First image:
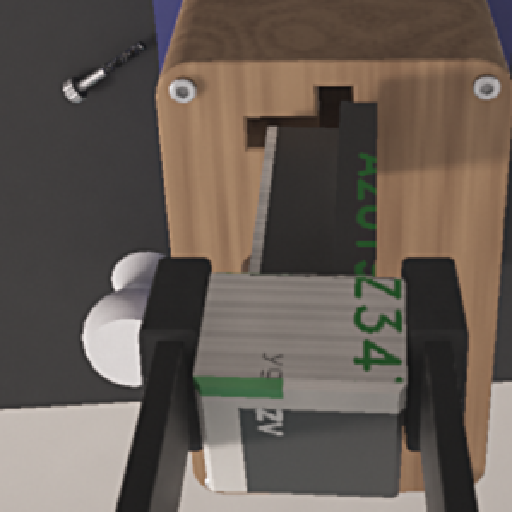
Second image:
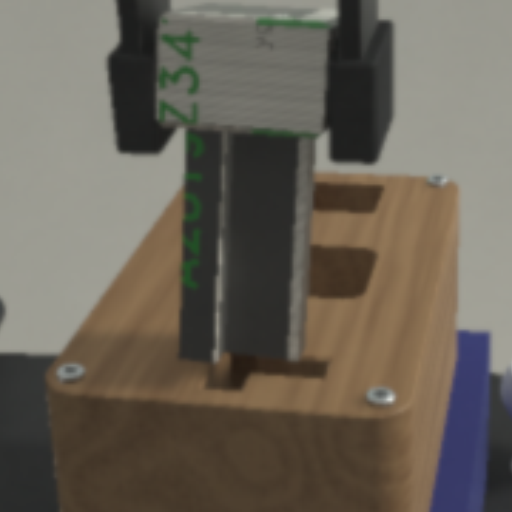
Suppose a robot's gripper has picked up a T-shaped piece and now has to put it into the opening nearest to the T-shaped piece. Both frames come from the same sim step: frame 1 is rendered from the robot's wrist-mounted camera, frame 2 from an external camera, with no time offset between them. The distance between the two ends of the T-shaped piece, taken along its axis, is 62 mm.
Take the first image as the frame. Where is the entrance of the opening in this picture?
(300, 133)

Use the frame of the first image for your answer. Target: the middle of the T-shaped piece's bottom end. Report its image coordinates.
(322, 141)

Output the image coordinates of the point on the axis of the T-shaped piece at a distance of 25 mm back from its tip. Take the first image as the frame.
(315, 243)

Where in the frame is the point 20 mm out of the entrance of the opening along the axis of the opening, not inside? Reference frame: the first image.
(297, 196)

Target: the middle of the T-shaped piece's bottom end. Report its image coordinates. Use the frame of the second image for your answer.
(246, 348)

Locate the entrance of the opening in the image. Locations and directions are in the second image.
(270, 363)

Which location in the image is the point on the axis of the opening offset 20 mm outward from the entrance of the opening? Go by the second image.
(266, 265)

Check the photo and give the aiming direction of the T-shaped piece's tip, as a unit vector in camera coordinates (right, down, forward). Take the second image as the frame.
[-0.04, 0.97, 0.23]

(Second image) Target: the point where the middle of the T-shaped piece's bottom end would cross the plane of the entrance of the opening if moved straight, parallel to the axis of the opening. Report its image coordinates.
(247, 362)

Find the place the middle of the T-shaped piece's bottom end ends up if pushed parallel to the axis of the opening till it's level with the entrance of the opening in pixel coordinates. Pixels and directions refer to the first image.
(322, 132)

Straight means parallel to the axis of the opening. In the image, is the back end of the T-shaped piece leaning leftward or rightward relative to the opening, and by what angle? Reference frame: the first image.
Leftward, 2°

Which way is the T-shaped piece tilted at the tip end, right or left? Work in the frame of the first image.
Right

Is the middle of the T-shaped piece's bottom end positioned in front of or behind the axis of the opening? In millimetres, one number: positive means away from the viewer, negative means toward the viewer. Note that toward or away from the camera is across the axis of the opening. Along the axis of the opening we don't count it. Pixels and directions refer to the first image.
-0.4

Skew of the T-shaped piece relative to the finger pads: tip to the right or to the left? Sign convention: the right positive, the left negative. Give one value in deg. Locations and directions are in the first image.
2

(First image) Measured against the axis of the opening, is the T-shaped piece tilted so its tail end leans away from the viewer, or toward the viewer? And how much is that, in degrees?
10 deg away

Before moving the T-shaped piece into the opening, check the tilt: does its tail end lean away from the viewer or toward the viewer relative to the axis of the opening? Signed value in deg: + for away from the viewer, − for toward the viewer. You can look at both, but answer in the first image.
10

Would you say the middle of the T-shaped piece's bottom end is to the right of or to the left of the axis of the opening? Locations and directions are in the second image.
left

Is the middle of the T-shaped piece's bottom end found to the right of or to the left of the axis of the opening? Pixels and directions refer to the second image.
left
